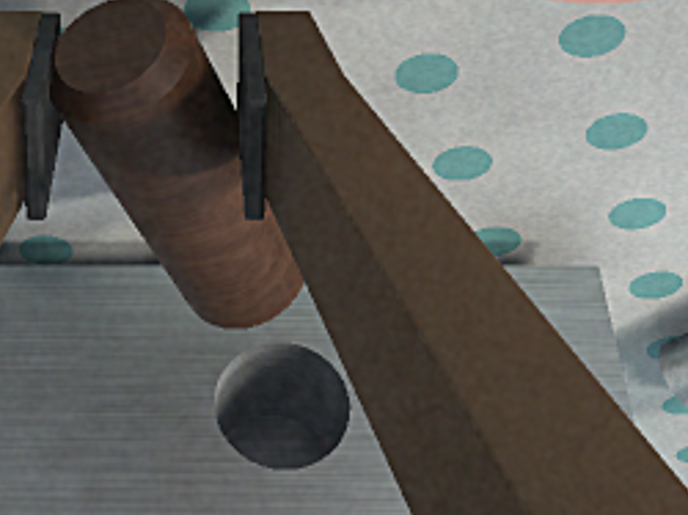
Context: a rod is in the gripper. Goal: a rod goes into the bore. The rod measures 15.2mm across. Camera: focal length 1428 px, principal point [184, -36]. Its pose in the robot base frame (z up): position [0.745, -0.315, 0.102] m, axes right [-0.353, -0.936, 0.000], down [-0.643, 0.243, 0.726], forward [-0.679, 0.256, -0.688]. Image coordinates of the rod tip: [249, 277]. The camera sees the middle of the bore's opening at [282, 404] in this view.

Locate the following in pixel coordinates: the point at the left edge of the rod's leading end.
[204, 280]
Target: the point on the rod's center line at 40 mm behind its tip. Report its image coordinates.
[127, 73]
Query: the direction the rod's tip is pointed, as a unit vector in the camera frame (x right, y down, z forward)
[0.33, 0.64, 0.69]
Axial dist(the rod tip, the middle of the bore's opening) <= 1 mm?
No
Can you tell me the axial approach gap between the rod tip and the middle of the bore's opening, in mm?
13.5 mm
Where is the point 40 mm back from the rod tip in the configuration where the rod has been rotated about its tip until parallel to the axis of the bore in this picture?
[263, 55]
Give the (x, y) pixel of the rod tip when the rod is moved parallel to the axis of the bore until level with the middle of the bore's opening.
[246, 335]
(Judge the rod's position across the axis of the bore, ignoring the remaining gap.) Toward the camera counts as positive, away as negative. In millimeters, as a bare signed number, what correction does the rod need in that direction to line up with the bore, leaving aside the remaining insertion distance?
8.5
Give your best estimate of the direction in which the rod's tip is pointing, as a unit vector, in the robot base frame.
[-1.00, 0.03, -0.01]
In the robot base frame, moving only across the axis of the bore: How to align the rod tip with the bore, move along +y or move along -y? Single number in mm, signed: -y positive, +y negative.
3.7
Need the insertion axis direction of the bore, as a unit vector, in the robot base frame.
[-0.94, 0.35, 0.00]
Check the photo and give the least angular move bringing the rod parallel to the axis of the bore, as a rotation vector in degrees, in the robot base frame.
[0, 1, -19]
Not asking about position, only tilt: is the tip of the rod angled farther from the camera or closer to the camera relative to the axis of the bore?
Farther
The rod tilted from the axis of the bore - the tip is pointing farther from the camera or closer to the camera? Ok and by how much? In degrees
Farther, 3 degrees
